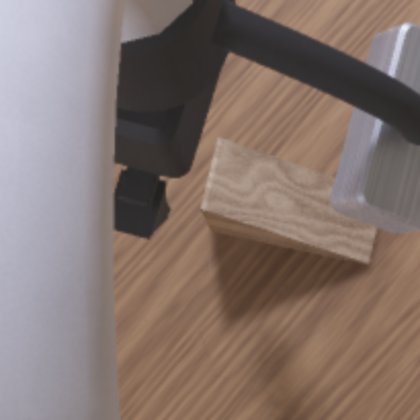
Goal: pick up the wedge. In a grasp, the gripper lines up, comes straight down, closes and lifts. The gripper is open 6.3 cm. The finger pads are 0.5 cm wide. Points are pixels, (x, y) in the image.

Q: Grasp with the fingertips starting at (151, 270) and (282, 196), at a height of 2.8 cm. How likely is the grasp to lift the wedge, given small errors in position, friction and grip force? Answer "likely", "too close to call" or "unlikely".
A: unlikely
